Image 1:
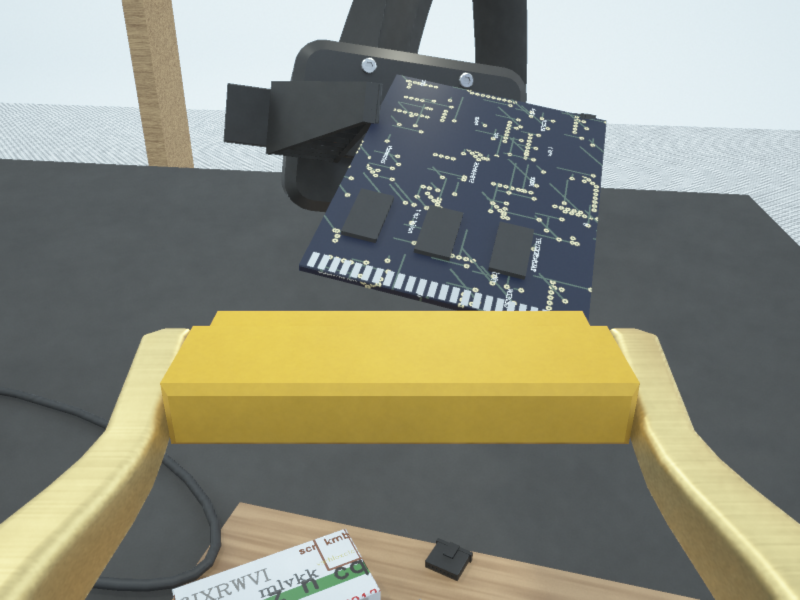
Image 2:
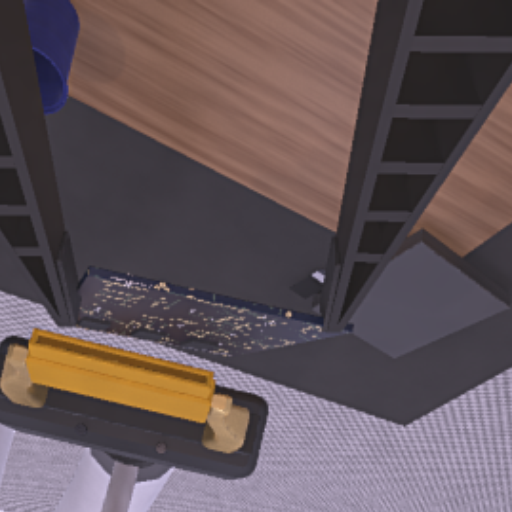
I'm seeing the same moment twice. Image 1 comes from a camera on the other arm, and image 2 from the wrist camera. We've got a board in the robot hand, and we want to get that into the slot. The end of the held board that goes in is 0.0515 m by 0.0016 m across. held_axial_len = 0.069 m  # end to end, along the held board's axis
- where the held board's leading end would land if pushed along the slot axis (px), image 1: (442, 337)
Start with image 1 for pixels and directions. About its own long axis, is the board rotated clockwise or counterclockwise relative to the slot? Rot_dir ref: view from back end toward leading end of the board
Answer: counterclockwise
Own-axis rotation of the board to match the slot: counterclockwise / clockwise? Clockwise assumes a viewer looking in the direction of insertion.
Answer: clockwise
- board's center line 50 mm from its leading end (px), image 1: (486, 143)
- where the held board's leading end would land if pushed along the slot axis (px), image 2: (146, 358)
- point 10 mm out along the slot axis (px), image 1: (400, 299)
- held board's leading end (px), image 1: (438, 303)
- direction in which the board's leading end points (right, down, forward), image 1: [-0.25, 0.71, -0.66]
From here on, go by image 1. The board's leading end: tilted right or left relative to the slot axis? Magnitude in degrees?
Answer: left, 16°
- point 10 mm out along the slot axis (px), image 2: (123, 341)
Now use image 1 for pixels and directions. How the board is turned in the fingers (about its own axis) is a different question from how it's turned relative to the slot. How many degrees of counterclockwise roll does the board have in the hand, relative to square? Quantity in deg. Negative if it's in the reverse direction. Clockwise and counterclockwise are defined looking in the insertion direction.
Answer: -7
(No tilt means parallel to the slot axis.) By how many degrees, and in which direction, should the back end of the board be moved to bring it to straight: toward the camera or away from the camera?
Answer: 20°, away from the camera
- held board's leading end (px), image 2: (148, 338)
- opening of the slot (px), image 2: (123, 358)
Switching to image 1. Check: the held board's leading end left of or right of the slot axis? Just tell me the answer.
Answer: right
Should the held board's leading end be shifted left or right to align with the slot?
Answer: left
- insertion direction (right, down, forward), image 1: [0.00, 0.44, -0.90]
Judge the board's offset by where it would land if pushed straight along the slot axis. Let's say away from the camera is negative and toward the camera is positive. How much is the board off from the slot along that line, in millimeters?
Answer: -2.2 mm
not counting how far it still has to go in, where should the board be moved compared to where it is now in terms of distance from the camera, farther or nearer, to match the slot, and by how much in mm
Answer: nearer, 2.2 mm
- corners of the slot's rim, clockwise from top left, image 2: (38, 333), (207, 375), (206, 382), (36, 340)
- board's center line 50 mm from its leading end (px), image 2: (200, 315)
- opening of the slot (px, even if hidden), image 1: (400, 327)
